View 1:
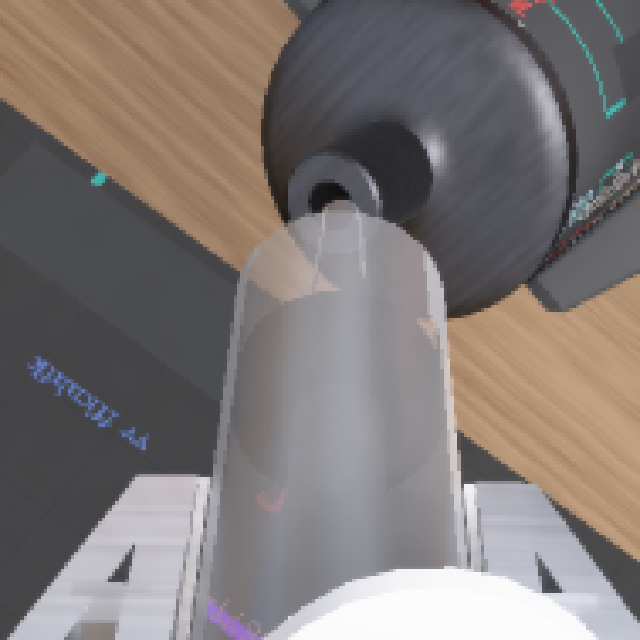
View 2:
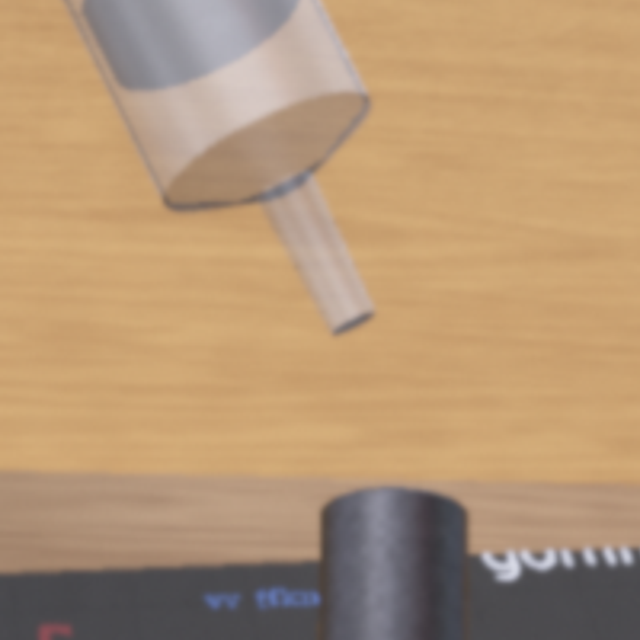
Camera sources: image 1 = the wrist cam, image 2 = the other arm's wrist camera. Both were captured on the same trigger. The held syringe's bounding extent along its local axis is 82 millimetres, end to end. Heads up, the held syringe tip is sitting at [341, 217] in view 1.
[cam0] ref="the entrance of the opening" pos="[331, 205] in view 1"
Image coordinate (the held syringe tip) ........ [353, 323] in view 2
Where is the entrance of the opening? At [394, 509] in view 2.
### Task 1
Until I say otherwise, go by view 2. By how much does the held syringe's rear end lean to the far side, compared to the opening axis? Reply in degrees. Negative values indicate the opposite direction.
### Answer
-12
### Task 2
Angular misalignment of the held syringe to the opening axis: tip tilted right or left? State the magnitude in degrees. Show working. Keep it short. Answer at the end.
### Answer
Tip at [353, 323]
20 mm back along its center line: [241, 102]
If it were straight, that would be at [358, 99]
The difference has a component of 114.4 px left
At about 12.42 px/mm, that's 114.4 / 12.42 = 9.2 mm
Its rear end leans asin(9.2 / 20) = 27° that way, so its tip points right
Answer: Right, 27 deg
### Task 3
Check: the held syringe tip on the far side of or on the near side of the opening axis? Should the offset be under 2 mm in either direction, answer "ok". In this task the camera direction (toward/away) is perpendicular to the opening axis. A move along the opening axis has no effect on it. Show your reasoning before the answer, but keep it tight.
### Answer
View 2: tip at [353, 323], opening at [394, 509]
View 1: tip at [341, 217], opening at [331, 205]
Let g be the gap along the axis, d the offset away from view 2's camera, and s the offset to the right in view 2
s ≈ -3.5 mm
In view 2 it looks 14.5 mm out along the axis: 0.95 g - 0.32 d = 14.5
In view 1 it looks -0.3 mm out along the axis: 0.56 g + 0.81 d + 0.19 s = -0.3
Solving: g = 12.5 mm, d = -8.2 mm
Answer: Near side
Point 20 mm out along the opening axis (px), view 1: [231, 265]
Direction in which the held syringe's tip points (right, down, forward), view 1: [0.03, -0.65, 0.76]
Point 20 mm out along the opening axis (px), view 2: [397, 283]
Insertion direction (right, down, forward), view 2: [-0.01, 0.95, -0.33]
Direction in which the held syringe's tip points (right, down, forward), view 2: [0.45, 0.89, -0.11]
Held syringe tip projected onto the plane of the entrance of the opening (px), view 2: [350, 473]
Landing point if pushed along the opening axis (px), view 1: [399, 181]
